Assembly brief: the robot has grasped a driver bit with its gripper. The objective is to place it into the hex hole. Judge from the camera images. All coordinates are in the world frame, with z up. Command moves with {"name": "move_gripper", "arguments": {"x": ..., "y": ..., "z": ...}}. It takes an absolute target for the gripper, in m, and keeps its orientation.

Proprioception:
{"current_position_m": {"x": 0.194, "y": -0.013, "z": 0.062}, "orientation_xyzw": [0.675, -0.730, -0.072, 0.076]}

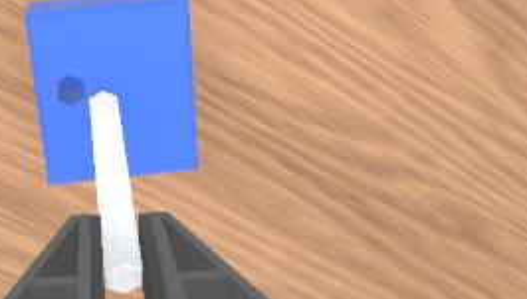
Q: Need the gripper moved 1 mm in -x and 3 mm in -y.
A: {"name": "move_gripper", "arguments": {"x": 0.193, "y": -0.016, "z": 0.062}}
